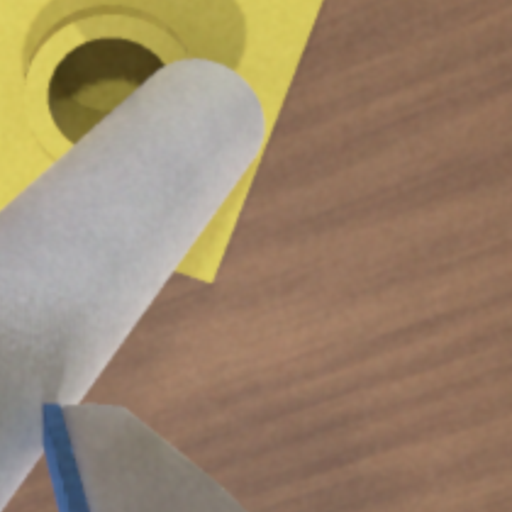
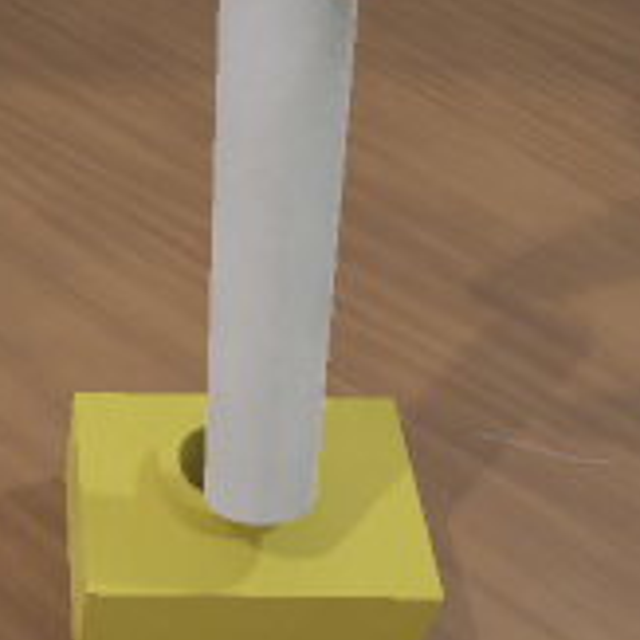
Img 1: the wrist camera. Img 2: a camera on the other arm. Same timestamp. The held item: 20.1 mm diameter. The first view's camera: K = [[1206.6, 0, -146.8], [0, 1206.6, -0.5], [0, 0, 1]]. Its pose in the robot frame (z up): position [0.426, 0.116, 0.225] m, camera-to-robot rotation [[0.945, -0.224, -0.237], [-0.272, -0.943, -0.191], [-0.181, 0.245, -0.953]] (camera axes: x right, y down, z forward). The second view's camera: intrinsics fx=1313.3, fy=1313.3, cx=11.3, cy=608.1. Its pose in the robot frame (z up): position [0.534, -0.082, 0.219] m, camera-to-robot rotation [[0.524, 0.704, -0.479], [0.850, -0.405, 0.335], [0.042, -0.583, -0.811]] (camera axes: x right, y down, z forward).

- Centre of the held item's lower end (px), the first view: (199, 119)
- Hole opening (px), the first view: (110, 97)
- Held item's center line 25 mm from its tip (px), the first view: (151, 172)
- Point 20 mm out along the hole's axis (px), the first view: (113, 140)
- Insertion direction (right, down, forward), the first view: [0.18, -0.24, 0.95]
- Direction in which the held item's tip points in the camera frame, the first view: [0.51, -0.22, 0.83]
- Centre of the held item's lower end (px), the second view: (259, 496)
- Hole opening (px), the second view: (231, 461)
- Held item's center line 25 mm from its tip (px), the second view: (266, 370)
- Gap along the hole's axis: 5.7 mm
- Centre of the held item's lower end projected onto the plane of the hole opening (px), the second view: (253, 515)
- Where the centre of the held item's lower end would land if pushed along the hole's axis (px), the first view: (196, 108)

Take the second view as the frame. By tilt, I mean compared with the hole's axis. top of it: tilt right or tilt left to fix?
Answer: right

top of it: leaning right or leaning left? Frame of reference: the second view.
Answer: left

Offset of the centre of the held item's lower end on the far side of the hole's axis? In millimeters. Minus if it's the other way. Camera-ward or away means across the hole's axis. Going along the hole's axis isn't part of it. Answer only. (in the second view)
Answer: -12.0

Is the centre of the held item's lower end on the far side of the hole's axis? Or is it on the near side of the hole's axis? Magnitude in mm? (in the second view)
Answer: 12.0 mm to the near side

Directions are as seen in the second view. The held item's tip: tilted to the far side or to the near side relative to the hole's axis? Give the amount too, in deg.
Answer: 17° to the near side

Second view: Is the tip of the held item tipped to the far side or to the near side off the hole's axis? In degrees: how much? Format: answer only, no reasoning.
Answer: 17° to the near side

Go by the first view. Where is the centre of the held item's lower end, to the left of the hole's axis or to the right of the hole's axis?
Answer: Right
